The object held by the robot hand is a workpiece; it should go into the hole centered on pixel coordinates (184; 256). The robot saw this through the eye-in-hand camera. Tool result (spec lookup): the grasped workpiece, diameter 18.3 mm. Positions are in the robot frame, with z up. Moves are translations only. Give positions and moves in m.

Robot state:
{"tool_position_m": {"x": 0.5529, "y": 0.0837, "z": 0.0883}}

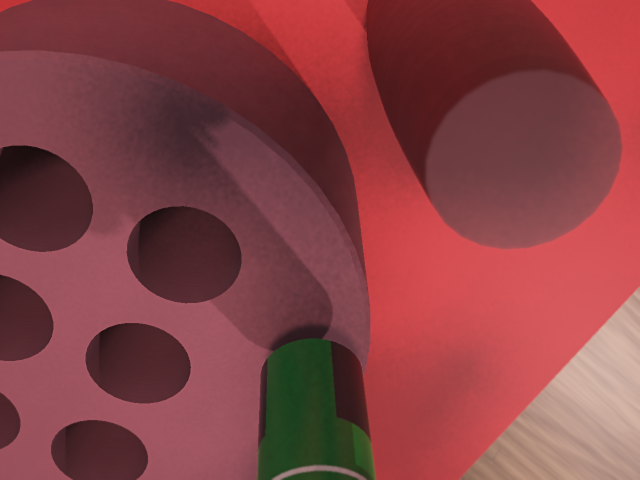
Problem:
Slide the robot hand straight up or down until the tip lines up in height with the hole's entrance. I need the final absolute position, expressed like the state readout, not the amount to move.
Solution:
{"x": 0.5529, "y": 0.0837, "z": 0.0798}
